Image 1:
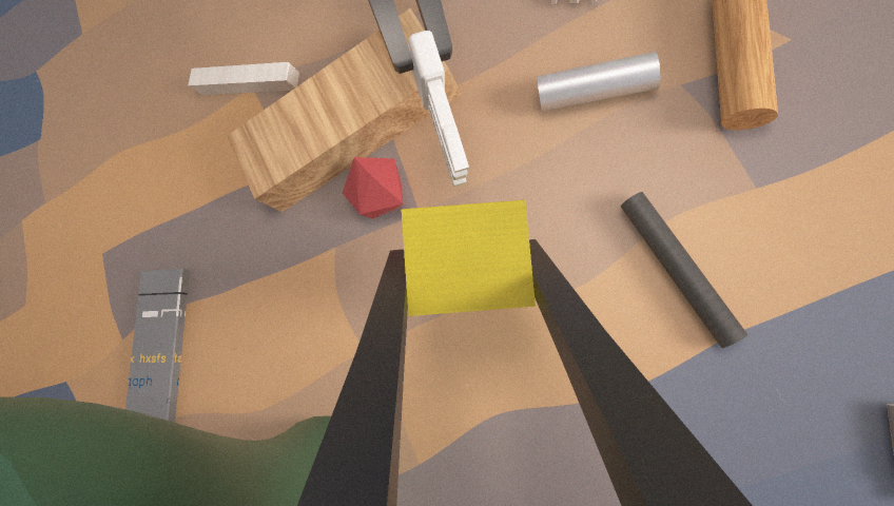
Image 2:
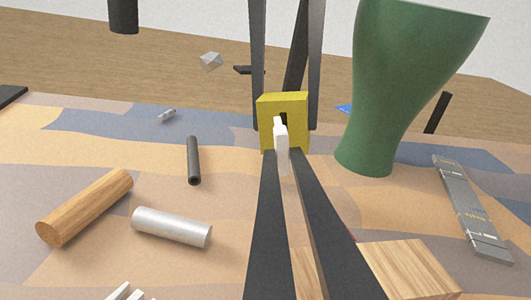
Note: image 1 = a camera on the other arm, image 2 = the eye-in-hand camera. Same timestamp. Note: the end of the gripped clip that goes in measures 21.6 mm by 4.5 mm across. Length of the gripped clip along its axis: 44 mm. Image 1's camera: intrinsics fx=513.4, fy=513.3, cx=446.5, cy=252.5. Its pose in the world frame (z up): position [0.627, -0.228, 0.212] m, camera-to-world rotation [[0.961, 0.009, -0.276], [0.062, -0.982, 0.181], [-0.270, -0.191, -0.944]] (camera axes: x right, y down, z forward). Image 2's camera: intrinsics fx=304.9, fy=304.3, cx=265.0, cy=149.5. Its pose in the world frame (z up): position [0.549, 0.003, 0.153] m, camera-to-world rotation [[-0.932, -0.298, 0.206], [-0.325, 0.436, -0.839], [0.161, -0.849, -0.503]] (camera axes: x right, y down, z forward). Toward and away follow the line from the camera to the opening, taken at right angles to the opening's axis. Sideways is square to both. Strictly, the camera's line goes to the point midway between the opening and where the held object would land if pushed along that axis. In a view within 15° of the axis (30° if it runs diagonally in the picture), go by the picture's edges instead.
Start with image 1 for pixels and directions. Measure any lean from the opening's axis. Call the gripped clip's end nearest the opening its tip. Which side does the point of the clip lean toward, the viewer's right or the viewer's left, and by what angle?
The viewer's right, 12.7°
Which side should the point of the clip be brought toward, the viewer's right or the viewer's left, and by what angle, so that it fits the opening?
The viewer's left, 12.7°
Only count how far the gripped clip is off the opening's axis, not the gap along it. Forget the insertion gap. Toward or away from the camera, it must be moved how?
Away from the camera
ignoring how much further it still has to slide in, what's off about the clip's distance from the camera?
it's too close
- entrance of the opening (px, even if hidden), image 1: [456, 216]
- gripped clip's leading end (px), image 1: [460, 177]
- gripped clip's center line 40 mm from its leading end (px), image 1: [424, 61]
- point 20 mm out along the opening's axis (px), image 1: [452, 155]
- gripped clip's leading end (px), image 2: [277, 130]
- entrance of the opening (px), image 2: [283, 127]
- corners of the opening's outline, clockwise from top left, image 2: [279, 112], [286, 112], [288, 142], [281, 142]
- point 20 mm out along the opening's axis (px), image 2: [279, 137]
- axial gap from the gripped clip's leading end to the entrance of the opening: 12.1 mm
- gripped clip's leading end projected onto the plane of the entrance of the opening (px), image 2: [280, 125]
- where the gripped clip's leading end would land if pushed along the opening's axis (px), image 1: [464, 215]
